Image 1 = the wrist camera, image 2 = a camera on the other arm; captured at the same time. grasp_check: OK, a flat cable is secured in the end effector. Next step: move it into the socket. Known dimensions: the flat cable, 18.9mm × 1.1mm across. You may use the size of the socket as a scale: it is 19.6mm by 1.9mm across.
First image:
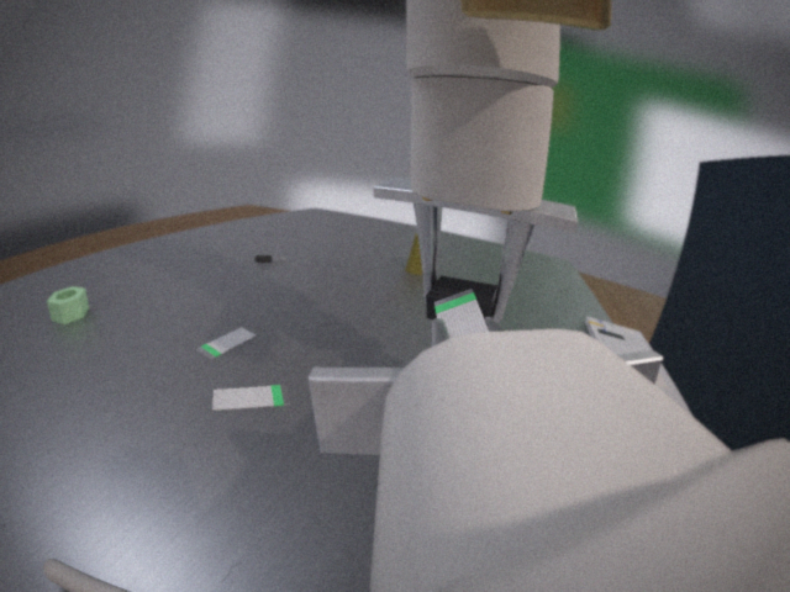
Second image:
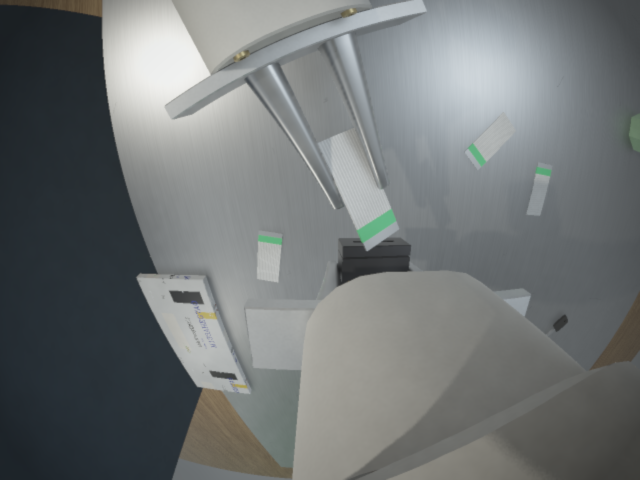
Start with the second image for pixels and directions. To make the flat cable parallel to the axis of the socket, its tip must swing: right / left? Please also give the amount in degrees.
24° left
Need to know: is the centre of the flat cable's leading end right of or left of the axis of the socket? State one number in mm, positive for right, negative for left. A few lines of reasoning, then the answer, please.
Tip at [383, 239], socket at [374, 241]
Gap along the axis ≈ 4.1 mm
Pushed straight in, it lands at [382, 248]
Its miss has a component of 8.8 px right
Scale that way ≈ 2.2 px/mm
Offset = 8.8 / 2.2 = 4.0 mm
=> 4.0
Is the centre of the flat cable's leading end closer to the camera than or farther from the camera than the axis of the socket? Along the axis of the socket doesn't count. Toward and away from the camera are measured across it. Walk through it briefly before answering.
The second image: tip at [383, 239], socket at [374, 241]
The first image: tip at [453, 296], socket at [456, 313]
Let g be the gap along the axis, d the offset away from the second image's camera, and s the offset to the right in the second image
s ≈ 4.0 mm
In the second image it looks 0.9 mm out along the axis: 0.97 g + 0.26 d = 0.9
In the first image it looks -6.4 mm out along the axis: 0.6 g + 0.8 d + 0.07 s = -6.4
Solving: g = 4.0 mm, d = -11.3 mm
=> Closer
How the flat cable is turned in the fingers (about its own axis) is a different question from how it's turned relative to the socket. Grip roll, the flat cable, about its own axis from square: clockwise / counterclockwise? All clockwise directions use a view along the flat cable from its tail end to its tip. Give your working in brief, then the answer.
Across its tip, its midline runs from [366, 251] to [398, 228]
Square in the fingers, that would run from [363, 249] to [402, 230]
So it's rolled about 22° counterclockwise
=> Counterclockwise
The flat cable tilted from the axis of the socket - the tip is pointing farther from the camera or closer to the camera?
Farther
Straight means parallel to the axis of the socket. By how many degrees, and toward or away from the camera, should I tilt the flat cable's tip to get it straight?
9 degrees, toward the camera.
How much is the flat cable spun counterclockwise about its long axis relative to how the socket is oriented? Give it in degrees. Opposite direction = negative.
20
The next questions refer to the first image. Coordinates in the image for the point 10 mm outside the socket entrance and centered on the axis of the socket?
[449, 324]
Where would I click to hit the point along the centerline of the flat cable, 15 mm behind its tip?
[458, 313]
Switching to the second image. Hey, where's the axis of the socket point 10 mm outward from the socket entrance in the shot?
[375, 220]
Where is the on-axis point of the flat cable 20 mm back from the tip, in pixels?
[365, 197]
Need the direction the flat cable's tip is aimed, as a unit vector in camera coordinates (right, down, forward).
[0.43, 0.86, 0.28]
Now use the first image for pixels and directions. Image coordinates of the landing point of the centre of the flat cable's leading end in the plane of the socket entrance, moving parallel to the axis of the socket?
[455, 292]
